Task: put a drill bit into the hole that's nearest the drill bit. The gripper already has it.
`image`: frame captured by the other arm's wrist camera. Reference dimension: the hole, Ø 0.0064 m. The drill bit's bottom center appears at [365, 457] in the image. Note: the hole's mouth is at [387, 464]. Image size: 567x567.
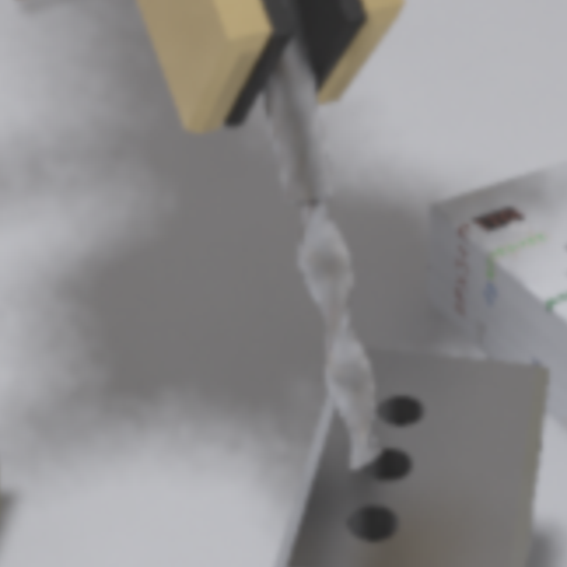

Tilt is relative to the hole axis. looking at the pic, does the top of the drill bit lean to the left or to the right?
left
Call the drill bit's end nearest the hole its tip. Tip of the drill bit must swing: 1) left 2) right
1
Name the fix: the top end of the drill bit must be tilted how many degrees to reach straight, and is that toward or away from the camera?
16 degrees toward the camera
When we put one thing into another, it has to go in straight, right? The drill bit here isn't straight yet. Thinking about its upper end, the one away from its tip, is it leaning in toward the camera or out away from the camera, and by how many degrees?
Out away from the camera, 16 degrees.
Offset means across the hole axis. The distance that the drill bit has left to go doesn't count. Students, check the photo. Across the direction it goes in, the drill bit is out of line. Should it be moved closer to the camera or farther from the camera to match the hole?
Farther
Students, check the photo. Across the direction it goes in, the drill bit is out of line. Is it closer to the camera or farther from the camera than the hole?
Closer
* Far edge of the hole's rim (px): [387, 447]
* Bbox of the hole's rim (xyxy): [362, 447, 413, 481]
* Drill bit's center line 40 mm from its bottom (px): [296, 130]
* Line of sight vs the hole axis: 48°
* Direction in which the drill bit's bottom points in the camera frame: [0.17, 0.86, 0.48]
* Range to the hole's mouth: 16.0 cm
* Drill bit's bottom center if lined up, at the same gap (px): [387, 448]
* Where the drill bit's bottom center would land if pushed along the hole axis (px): [365, 473]
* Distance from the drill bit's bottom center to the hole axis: 3 mm
